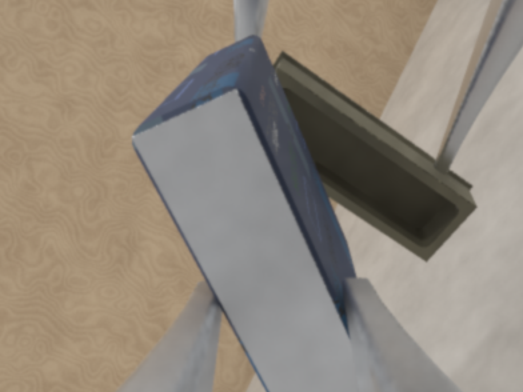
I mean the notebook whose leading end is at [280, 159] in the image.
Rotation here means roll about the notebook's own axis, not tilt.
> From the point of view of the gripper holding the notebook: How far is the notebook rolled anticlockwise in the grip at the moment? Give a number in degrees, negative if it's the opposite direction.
23
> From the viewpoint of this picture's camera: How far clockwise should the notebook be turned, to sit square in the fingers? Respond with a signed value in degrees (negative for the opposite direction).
23
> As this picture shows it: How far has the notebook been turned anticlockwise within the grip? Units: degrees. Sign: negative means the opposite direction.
23
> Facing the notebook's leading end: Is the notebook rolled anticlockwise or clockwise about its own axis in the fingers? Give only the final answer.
clockwise
